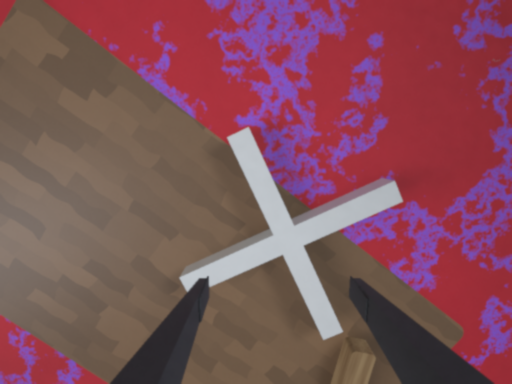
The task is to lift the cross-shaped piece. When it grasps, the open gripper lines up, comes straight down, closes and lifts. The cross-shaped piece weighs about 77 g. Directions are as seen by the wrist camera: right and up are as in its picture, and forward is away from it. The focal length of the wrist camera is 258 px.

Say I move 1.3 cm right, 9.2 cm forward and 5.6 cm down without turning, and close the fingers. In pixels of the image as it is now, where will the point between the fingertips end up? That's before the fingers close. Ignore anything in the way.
[285, 314]

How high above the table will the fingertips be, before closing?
0.2 cm

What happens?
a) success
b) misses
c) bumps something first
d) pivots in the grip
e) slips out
c
